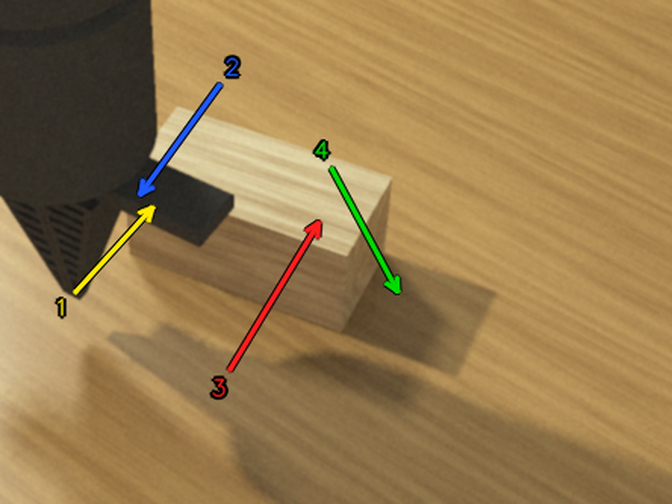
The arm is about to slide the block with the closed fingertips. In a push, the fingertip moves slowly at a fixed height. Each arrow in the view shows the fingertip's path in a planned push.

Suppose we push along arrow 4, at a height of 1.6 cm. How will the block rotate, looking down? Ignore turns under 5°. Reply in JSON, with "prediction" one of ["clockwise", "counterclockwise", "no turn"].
{"prediction": "clockwise"}
